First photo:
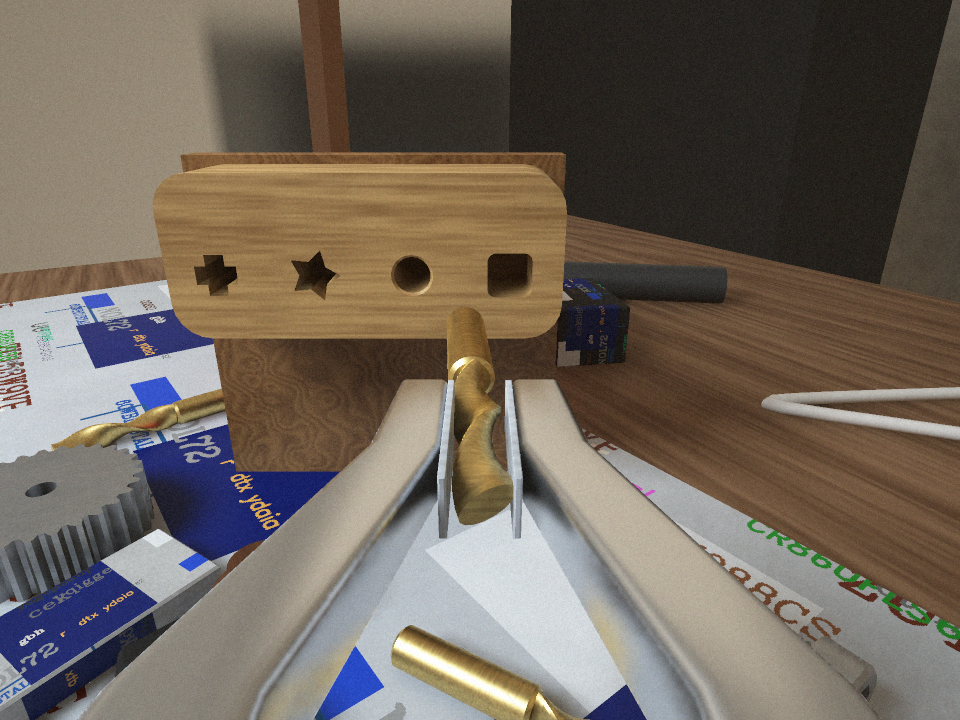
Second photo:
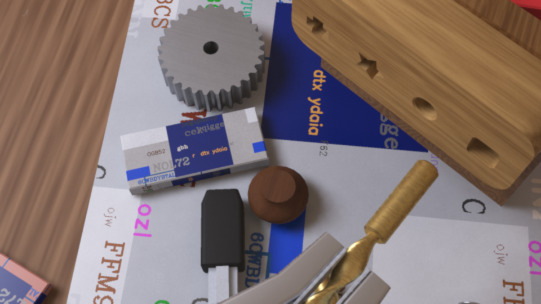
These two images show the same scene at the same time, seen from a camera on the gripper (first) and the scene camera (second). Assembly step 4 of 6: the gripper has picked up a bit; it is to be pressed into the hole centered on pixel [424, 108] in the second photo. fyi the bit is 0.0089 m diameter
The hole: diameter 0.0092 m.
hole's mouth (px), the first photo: [412, 275]
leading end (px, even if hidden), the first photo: [465, 324]
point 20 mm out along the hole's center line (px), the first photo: [402, 299]
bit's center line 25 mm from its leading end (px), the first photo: [470, 365]
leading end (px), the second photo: [428, 167]
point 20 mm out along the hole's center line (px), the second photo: [387, 147]
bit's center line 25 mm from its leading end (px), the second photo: [386, 220]
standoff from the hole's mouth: 12 mm
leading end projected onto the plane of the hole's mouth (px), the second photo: [450, 143]
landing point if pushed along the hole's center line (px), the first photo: [466, 308]
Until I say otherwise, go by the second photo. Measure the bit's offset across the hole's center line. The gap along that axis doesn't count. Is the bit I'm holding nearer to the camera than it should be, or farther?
It's farther than it should be.
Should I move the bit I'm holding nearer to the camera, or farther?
I should move it nearer.
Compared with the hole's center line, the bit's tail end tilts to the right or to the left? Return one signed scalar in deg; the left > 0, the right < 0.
-4
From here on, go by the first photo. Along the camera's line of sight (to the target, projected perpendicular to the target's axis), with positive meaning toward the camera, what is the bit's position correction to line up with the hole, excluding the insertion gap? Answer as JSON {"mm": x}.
{"mm": 5}
